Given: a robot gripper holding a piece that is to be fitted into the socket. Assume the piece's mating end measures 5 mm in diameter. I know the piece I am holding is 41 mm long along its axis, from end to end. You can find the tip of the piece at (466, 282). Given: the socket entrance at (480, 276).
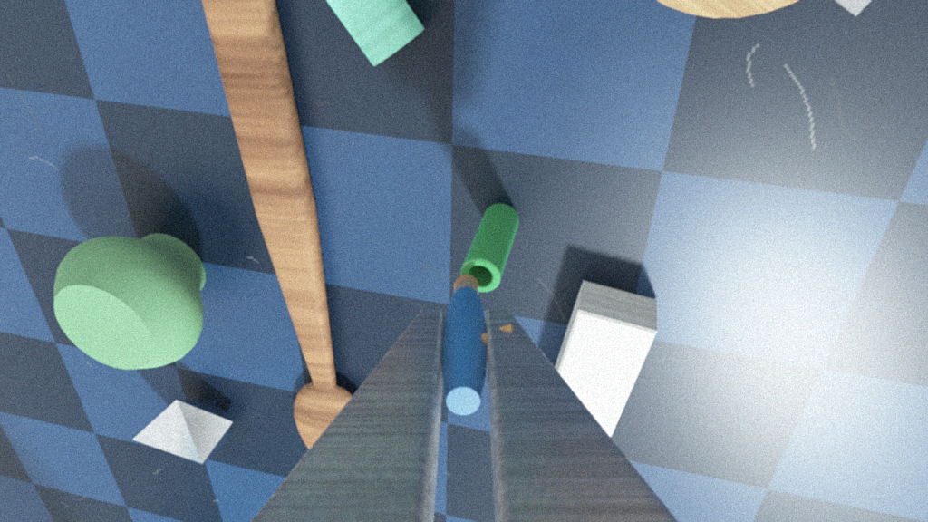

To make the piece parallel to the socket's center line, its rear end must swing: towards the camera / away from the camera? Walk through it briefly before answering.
If it were straight, the piece would be seen about 39° from end-on
It's seen about 26° from end-on
Its rear end leans 39 - 26 = 13° towards the camera, so its leading end points away from the camera
=> Away

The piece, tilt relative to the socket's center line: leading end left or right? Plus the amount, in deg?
9° left

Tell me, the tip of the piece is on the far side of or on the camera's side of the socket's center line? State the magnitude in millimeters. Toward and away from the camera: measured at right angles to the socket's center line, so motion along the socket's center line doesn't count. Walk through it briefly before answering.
Leading end at (466, 282), socket at (480, 276)
Gap along the axis ≈ 0.6 mm
Pushed straight in, it lands at (467, 280)
Its miss has a component of 8.4 px away from the camera
Scale that way ≈ 3.72 px/mm
Offset = 8.4 / 3.72 = 2.3 mm
=> 2.3 mm to the far side
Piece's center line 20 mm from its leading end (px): (465, 330)
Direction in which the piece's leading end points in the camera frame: [0.01, -0.40, 0.92]
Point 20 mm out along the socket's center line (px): (457, 337)
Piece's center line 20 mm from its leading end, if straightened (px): (441, 343)
